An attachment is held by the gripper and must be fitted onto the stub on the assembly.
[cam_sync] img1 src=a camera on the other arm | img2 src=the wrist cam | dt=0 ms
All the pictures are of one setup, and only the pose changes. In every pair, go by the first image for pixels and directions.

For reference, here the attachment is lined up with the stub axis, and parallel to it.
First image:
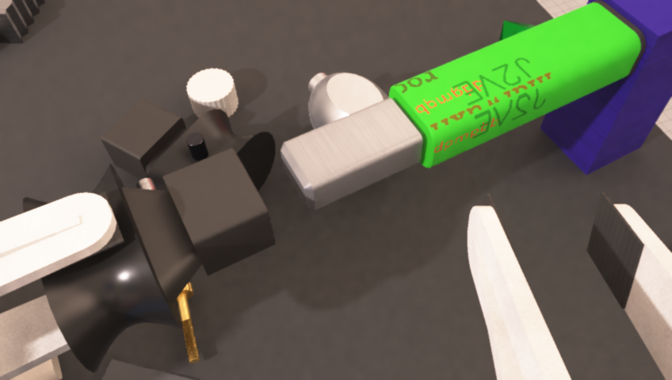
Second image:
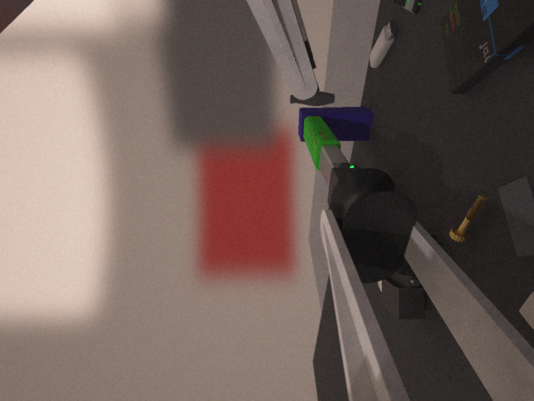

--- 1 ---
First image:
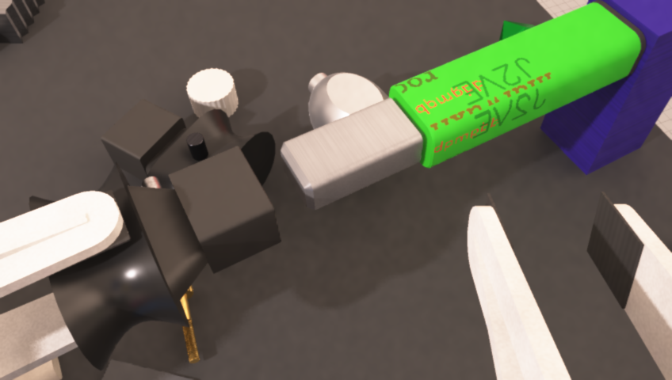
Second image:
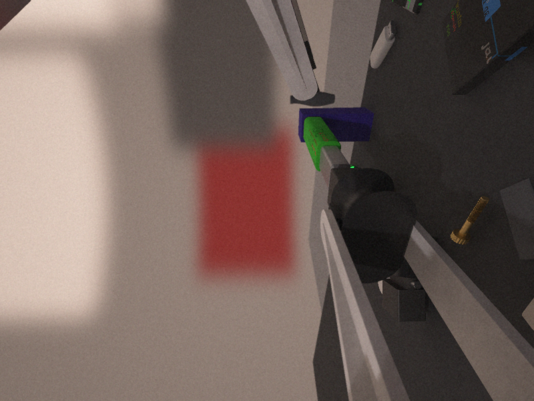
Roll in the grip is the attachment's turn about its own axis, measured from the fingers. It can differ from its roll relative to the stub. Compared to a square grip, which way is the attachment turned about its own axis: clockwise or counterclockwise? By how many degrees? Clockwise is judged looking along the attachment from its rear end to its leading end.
0 degrees
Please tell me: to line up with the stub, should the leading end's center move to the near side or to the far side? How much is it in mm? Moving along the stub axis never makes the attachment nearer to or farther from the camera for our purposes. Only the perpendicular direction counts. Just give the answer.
0 mm
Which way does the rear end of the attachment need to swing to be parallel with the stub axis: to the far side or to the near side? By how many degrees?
0 degrees
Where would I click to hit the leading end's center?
(260, 194)

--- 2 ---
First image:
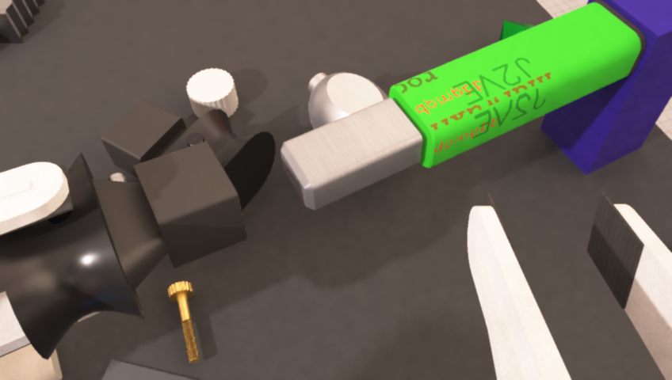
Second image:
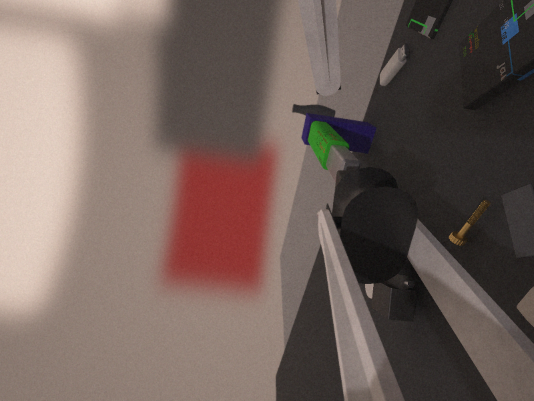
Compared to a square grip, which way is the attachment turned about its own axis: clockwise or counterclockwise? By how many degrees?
0 degrees
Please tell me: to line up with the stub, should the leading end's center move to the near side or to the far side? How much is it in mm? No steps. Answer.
far side, 2 mm
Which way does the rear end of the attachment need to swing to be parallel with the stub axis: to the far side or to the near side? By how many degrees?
far side, 4 degrees
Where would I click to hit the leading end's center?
(227, 189)

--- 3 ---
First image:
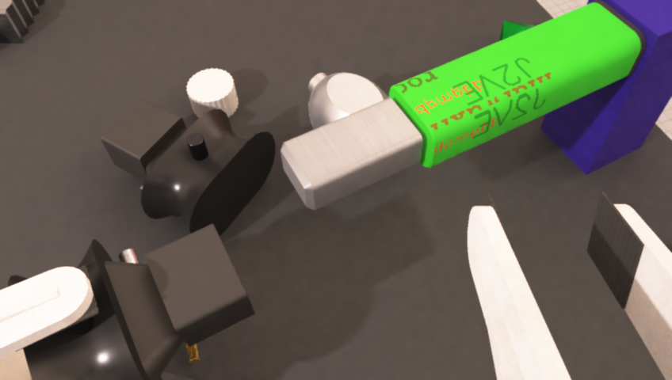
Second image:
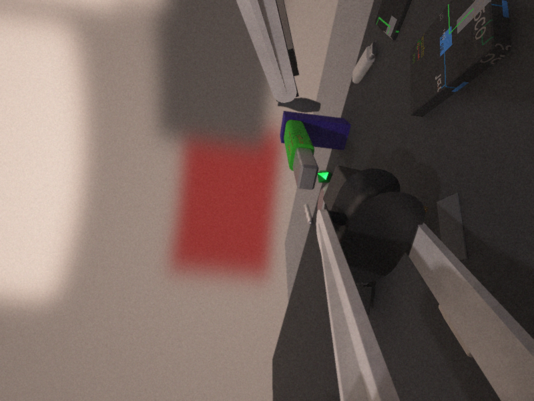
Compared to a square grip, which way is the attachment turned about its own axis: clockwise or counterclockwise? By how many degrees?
clockwise, 15 degrees
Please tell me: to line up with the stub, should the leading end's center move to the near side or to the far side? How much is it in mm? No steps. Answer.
near side, 11 mm
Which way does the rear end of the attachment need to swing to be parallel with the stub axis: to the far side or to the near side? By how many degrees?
near side, 1 degree
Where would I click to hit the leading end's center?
(234, 269)
